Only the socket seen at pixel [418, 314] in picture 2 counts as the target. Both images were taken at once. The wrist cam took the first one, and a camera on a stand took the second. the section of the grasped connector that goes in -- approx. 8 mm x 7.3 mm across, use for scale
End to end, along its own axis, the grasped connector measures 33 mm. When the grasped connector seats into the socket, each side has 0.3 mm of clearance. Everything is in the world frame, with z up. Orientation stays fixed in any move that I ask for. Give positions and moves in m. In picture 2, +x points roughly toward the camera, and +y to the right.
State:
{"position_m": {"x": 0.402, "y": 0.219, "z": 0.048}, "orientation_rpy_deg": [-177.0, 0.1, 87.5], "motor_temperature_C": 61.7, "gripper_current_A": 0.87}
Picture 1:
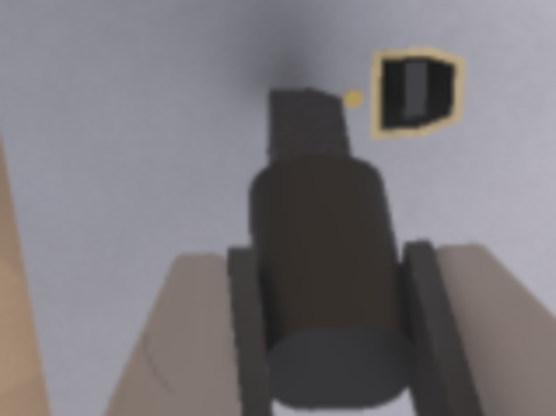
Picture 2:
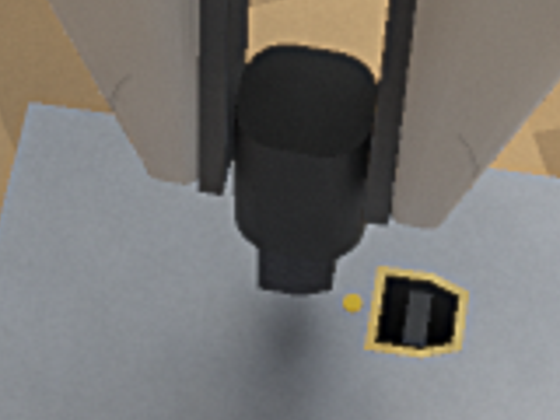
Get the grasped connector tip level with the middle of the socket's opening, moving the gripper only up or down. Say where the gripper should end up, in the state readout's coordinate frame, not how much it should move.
{"x": 0.402, "y": 0.219, "z": 0.043}
